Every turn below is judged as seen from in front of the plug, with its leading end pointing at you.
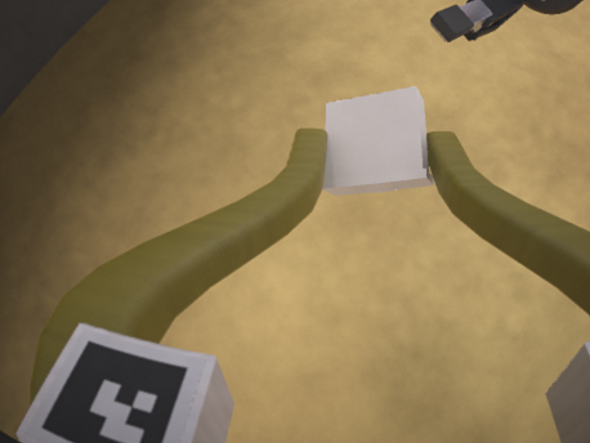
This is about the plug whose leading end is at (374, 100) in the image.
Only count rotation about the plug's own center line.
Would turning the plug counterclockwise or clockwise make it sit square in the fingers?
counterclockwise
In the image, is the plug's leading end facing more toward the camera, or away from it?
away
